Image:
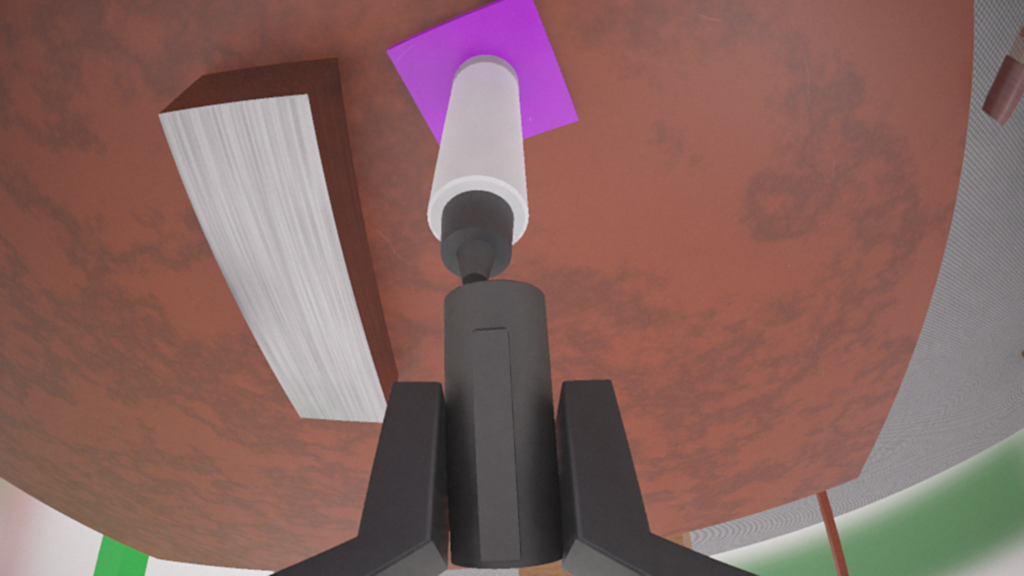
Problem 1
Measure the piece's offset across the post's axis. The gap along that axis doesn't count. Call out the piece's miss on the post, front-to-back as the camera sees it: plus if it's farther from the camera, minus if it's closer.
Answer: +1 mm
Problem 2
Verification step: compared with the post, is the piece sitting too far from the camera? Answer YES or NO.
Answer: YES
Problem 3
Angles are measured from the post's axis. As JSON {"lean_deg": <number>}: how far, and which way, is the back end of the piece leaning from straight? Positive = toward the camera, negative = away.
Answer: {"lean_deg": -21}
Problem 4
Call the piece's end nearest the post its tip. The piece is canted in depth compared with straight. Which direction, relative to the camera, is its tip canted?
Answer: Toward the camera
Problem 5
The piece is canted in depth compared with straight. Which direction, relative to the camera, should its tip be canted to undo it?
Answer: Away from the camera
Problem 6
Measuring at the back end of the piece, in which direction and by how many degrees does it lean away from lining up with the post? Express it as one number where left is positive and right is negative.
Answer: -3°
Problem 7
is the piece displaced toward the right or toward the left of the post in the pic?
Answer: toward the right
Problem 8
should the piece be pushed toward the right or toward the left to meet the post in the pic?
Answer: toward the left
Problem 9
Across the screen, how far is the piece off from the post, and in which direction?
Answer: 3 mm to the right
